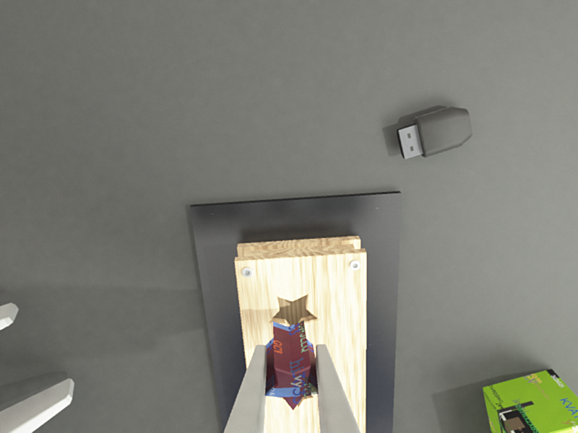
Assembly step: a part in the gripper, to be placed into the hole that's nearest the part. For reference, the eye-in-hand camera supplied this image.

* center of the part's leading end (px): [288, 338]
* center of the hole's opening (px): [292, 314]
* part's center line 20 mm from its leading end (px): [291, 367]
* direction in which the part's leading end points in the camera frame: [-0.05, -0.33, 0.94]
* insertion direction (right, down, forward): [-0.04, -0.34, 0.94]
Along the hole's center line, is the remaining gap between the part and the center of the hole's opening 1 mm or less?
no
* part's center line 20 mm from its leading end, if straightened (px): [290, 367]
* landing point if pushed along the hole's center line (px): [287, 323]
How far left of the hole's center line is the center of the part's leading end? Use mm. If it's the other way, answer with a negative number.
2.8
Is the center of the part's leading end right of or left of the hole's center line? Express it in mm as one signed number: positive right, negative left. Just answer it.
-2.8
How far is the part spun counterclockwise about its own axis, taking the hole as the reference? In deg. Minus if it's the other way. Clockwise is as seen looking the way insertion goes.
-3
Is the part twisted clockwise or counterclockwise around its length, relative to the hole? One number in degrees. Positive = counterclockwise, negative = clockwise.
-3
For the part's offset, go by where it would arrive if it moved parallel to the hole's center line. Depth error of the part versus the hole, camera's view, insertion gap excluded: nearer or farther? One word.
farther
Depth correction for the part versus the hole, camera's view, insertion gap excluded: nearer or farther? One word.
nearer
